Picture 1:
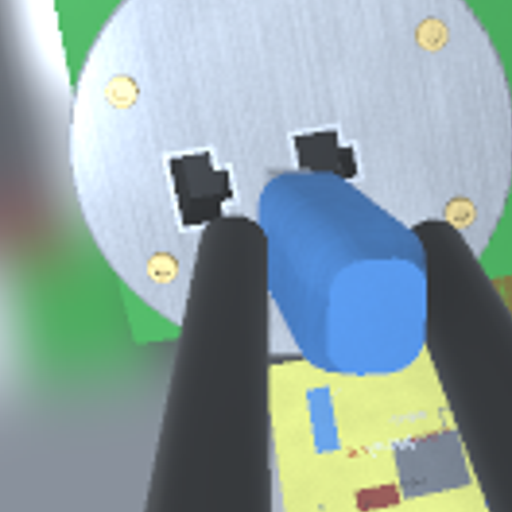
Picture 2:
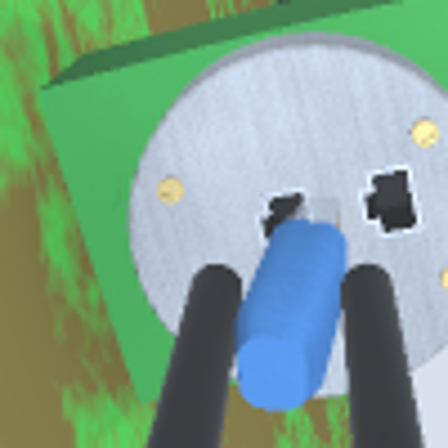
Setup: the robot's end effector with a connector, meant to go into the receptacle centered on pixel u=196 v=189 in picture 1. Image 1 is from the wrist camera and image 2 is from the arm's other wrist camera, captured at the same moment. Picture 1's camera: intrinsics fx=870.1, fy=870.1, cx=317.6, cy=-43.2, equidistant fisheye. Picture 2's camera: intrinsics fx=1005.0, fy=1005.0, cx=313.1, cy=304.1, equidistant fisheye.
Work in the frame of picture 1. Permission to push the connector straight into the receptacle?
Not yet. Tilt the connector's back end 8° left and 7° farther from the camera, pivoting on its leading end. Twist it 13° counterclockwise, as seen from its back end. Move the connector 14.0 mm left and 2.3 mm farther from the camera. Then push it straight in.
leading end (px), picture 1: (285, 206)
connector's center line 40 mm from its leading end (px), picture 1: (353, 288)
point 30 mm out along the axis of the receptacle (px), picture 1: (177, 259)
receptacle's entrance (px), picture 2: (394, 201)
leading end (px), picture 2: (321, 225)
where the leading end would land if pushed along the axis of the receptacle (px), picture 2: (321, 207)
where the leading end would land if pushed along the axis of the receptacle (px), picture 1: (284, 185)
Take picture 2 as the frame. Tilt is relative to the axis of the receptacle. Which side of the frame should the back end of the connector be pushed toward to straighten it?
Right
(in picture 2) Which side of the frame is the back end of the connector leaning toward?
Left
